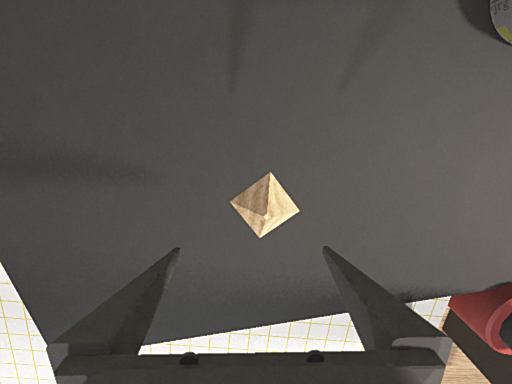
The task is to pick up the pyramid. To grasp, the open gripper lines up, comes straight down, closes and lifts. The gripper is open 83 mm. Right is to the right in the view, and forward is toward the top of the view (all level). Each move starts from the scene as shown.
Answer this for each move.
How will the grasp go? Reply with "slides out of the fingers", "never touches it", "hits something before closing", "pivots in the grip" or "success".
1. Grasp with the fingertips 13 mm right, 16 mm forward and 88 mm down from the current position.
never touches it
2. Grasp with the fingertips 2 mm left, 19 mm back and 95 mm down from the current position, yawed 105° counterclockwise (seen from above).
slides out of the fingers
